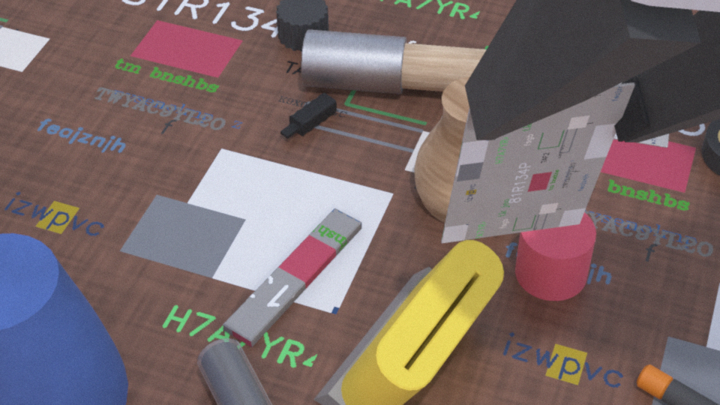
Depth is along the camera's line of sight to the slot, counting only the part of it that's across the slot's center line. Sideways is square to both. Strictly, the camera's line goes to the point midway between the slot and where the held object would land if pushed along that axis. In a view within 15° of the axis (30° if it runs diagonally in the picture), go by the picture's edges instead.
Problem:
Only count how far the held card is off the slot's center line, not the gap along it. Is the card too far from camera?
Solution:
Yes
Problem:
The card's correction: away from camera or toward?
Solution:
Toward the camera.
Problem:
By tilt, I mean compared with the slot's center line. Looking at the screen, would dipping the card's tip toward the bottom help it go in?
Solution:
No
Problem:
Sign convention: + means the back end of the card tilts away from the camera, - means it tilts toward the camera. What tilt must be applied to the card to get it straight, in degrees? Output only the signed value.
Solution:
+9
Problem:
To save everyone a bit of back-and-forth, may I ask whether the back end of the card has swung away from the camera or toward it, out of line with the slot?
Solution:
Toward
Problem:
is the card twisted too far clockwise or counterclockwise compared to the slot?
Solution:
clockwise
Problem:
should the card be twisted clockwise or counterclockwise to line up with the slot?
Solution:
counterclockwise
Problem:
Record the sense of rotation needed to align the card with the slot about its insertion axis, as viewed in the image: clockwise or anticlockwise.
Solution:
anticlockwise
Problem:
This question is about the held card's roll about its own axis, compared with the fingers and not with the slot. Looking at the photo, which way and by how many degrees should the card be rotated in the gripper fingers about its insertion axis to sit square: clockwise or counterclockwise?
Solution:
counterclockwise, 6°
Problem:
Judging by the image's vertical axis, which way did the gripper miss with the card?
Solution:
Up
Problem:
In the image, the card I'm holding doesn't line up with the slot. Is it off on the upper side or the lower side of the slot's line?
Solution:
upper
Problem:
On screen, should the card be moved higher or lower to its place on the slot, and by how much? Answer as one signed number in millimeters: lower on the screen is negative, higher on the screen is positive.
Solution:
-6.6 mm
